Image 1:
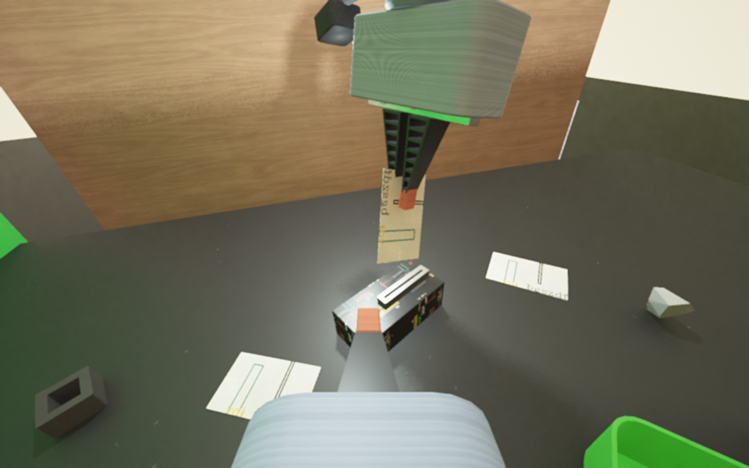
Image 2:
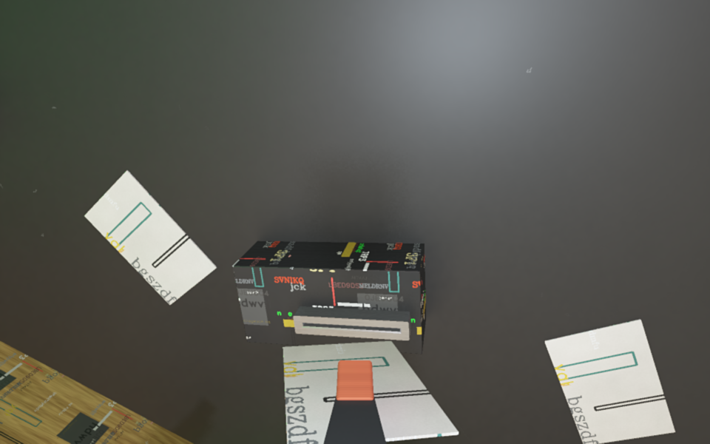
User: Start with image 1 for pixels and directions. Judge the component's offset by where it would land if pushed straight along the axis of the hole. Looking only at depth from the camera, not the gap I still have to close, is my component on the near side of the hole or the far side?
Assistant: It's on the far side.
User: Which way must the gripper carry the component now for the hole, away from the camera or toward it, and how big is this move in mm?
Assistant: Toward the camera, 5.2 mm.
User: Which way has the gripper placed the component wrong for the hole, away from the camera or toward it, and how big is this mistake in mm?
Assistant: Away from the camera, 5.2 mm.
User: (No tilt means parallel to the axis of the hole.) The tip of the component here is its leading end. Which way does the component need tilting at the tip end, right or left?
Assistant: Right
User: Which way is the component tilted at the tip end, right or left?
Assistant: Left
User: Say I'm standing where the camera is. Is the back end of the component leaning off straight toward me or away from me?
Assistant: Away
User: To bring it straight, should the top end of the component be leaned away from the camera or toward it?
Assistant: Lean it 27.5 degrees toward the camera.
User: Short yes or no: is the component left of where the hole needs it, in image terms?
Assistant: Yes
